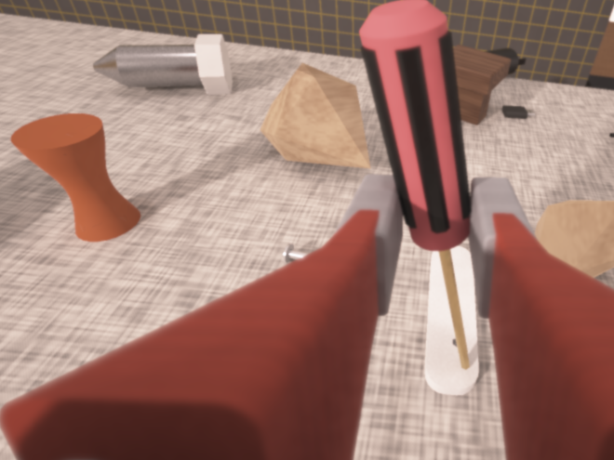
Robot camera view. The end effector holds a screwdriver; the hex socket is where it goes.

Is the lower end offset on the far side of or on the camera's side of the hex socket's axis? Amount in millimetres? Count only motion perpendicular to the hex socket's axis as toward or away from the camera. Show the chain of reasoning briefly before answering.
Lower end at [465, 365], hex socket at [457, 342]
Gap along the axis ≈ 0.5 mm
Pushed straight in, it lands at [465, 366]
Its miss has a component of 19.7 px towards the camera
Scale that way ≈ 2.45 px/mm
Offset = 19.7 / 2.45 = 8.0 mm
So: camera's side, 8.0 mm

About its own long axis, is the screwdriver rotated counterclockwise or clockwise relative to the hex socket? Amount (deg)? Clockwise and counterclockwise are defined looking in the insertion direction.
Hard to tell from this view: somewhere between 22 degrees clockwise and 8 degrees counterclockwise. I'd look again from closer, or from another side.

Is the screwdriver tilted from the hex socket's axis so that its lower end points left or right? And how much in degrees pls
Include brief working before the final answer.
Lower end at [465, 365]
50 mm back along its center line: [449, 279]
If it were straight, that would be at [492, 280]
The difference has a component of 41.0 px left
At about 3.43 px/mm, that's 41.0 / 3.43 = 12.0 mm
Its back end leans asin(12.0 / 50) = 14° that way, so its lower end points right
So: right, 14 degrees

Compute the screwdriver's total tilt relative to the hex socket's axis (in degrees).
14 degrees
